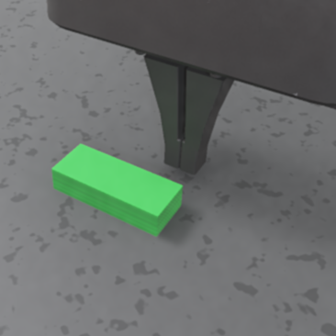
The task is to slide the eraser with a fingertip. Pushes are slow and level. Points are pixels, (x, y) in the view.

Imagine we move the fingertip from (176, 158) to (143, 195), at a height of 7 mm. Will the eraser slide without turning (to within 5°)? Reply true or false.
false
